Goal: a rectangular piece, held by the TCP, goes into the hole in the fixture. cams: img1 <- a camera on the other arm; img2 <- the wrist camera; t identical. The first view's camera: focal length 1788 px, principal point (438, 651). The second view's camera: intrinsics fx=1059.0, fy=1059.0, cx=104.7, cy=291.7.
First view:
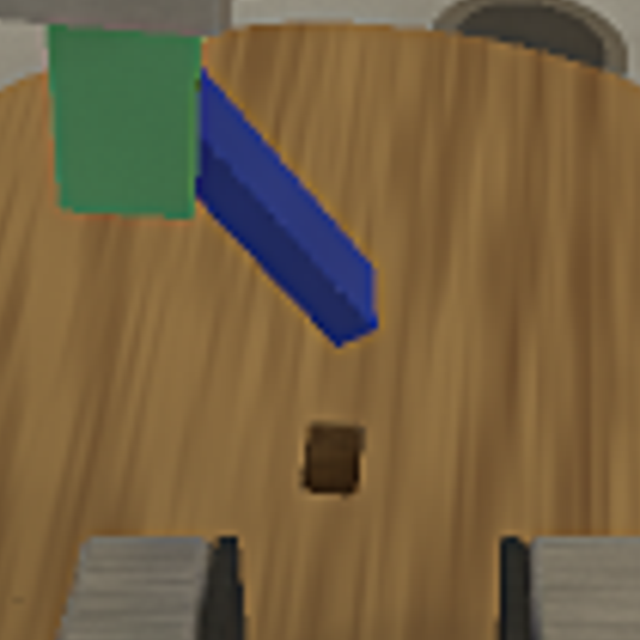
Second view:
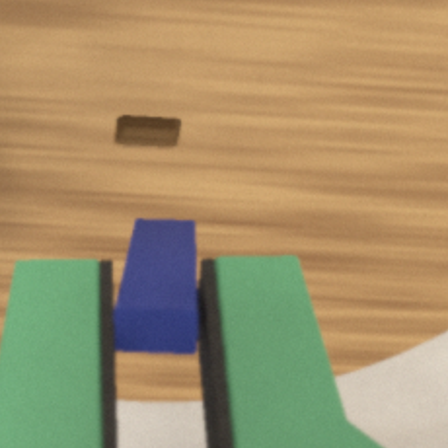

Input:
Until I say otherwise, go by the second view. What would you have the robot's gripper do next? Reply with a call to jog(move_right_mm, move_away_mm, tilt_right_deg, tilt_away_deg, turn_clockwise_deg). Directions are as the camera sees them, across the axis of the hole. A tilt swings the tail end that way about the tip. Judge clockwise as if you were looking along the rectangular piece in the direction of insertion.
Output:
jog(-1.3, -1.1, 2, 35, 6)
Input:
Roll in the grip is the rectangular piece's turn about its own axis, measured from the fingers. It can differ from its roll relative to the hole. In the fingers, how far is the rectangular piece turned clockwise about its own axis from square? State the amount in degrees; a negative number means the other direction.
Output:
2
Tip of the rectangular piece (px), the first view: (354, 305)
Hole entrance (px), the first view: (332, 457)
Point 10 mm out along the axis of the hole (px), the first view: (338, 385)
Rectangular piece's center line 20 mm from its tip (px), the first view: (228, 166)
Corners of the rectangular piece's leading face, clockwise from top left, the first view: (331, 281), (372, 263), (377, 330), (334, 348)
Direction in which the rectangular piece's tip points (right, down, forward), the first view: [0.47, 0.42, 0.78]
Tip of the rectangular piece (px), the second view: (164, 235)
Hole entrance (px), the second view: (147, 132)
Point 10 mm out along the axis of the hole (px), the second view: (151, 182)
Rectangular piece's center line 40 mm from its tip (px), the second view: (155, 331)
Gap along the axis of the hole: 18.9 mm
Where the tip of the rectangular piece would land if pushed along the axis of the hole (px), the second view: (157, 137)
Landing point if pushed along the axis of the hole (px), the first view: (342, 446)
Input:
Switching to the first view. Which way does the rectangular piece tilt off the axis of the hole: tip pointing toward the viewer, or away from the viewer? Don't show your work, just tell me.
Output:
Away
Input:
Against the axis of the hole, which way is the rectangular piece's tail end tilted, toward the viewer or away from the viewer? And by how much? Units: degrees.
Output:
Toward, 9 degrees
